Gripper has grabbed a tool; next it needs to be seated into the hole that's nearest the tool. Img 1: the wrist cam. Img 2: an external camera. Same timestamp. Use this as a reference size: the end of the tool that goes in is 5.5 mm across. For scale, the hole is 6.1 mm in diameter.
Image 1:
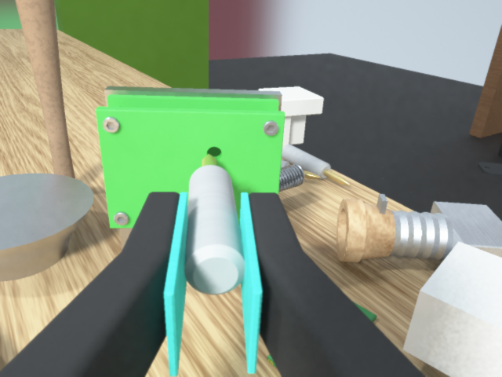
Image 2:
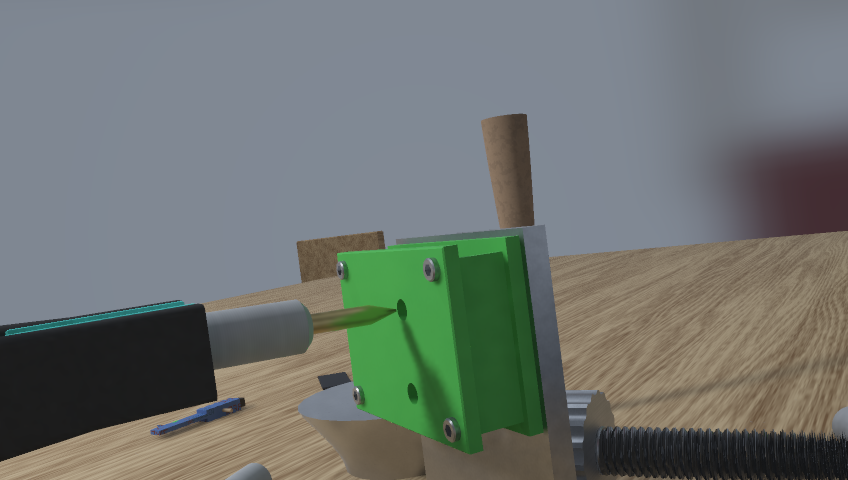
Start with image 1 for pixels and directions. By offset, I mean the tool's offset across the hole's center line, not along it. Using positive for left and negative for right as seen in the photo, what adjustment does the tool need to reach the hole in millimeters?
-2.1 mm

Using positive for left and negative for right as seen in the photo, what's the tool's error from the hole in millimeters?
+2.1 mm

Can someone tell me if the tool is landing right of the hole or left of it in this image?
It's landing left of it.

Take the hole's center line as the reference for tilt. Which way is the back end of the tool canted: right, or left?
It's canted right.

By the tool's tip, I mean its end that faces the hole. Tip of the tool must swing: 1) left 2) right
2
